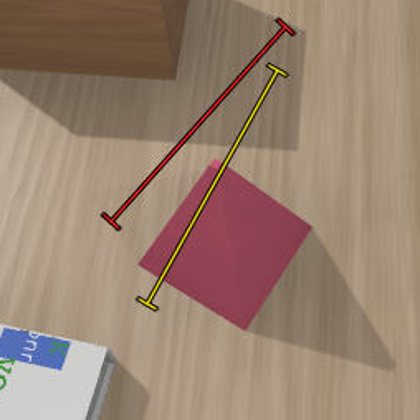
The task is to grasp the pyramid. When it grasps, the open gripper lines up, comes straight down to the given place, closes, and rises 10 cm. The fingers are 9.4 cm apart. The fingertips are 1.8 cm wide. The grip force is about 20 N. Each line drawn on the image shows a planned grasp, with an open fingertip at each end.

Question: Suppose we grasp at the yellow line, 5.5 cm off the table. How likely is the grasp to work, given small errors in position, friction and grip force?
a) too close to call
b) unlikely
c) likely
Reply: c
